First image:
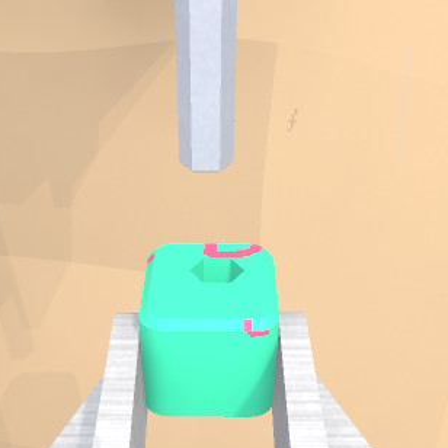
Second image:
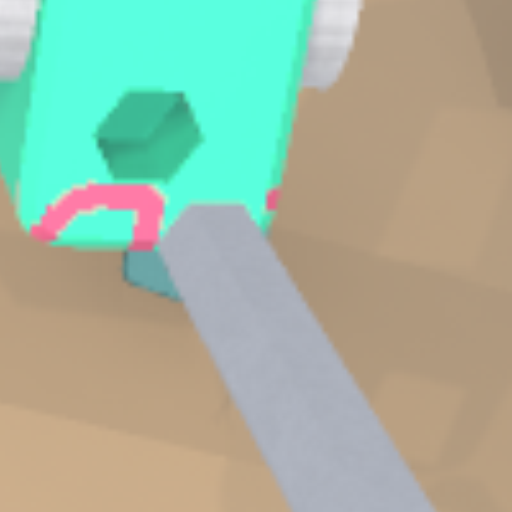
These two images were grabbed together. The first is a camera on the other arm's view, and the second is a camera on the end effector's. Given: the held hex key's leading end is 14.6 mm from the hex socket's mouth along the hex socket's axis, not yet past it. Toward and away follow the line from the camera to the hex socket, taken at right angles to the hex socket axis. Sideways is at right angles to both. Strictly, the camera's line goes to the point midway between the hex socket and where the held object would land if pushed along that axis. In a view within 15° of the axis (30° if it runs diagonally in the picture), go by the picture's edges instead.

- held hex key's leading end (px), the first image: [206, 164]
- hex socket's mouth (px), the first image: [216, 270]
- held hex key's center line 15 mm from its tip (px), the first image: [206, 40]
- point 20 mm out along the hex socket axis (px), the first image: [218, 128]
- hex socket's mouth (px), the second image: [148, 136]
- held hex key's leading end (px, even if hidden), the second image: [207, 243]
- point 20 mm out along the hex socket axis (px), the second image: [207, 242]
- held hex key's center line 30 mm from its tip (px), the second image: [320, 440]
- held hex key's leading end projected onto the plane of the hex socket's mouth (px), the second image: [164, 166]
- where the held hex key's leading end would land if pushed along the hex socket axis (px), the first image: [206, 262]

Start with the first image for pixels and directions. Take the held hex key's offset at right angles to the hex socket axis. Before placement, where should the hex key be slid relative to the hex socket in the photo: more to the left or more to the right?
It should be slid more to the right.

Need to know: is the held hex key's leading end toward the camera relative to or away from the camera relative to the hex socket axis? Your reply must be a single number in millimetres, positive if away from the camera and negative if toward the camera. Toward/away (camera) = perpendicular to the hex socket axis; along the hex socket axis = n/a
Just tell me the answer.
2.3

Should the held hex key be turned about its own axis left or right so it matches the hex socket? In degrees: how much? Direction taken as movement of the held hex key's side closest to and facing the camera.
0°
